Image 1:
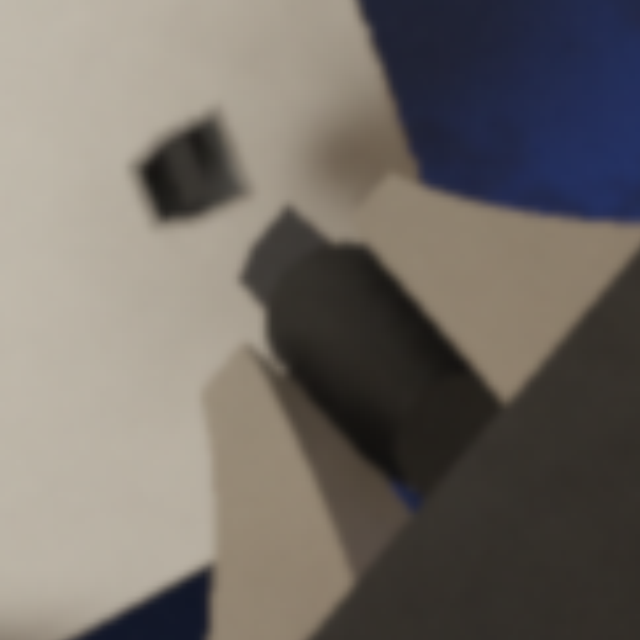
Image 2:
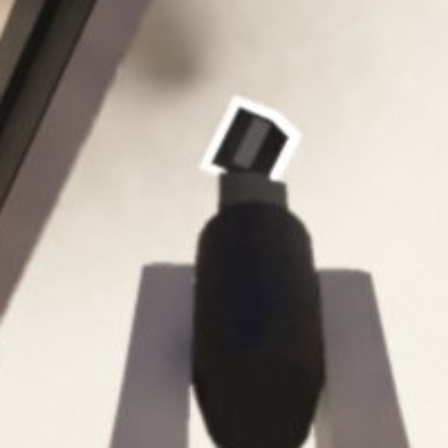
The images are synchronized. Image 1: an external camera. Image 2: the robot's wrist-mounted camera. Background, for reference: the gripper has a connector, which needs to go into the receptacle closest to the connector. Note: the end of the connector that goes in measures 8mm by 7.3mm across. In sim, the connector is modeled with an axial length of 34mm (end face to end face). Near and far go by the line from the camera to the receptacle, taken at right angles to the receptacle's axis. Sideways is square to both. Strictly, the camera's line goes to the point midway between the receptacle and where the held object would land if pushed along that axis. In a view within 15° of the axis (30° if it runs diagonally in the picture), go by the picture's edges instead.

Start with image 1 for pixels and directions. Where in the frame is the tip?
(288, 264)

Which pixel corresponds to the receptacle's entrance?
(189, 174)

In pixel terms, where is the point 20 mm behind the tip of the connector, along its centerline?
(385, 362)

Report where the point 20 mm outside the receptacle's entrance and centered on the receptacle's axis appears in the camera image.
(264, 284)

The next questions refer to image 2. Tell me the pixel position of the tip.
(251, 204)

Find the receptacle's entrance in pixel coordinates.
(252, 146)

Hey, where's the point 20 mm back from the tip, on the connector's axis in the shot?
(255, 309)

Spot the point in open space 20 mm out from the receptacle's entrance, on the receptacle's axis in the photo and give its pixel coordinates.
(273, 220)

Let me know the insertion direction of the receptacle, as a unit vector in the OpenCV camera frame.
[-0.08, -0.29, 0.95]

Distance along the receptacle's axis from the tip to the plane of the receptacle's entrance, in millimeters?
18.7 mm

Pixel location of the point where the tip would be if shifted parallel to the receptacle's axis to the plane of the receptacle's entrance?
(233, 136)

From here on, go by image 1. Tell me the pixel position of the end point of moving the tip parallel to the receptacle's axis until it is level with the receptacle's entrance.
(217, 163)

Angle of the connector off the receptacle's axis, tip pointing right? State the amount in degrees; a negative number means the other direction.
-5

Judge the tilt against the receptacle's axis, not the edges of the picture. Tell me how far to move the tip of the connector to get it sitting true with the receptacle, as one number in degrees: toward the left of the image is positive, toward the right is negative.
-5°

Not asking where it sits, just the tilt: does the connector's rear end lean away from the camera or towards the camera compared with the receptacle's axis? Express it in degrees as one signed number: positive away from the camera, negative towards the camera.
-4

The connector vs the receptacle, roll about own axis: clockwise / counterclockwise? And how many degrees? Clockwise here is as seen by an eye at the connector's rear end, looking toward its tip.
24° counterclockwise

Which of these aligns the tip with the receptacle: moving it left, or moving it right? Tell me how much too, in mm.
2.5 mm left

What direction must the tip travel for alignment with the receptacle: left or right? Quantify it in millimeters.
2.5 mm left

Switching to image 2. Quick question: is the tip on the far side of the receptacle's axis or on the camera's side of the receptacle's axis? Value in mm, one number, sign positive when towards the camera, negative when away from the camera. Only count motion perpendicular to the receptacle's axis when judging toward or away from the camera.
1.9

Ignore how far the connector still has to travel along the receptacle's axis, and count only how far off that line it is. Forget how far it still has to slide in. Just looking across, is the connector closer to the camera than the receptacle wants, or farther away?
closer

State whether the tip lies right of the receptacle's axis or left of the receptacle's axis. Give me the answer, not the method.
left
